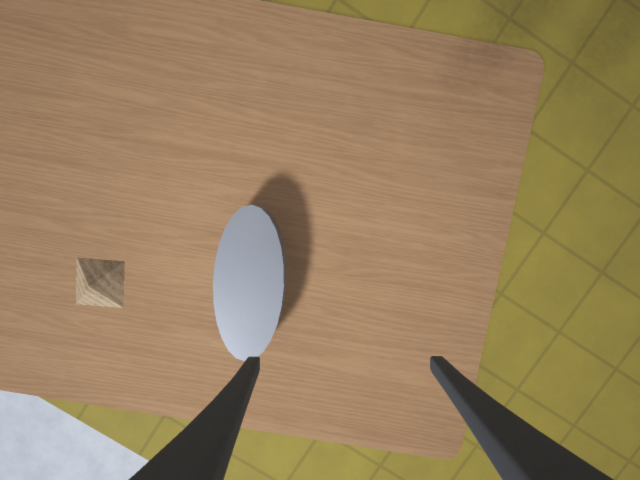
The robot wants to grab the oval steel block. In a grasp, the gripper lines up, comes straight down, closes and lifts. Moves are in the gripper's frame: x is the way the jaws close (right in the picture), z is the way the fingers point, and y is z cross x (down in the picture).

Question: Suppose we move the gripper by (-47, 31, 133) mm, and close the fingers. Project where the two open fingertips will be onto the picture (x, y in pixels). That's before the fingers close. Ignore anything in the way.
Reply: (222, 326) and (306, 326)

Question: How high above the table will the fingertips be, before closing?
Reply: 8 mm

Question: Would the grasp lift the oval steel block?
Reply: No.
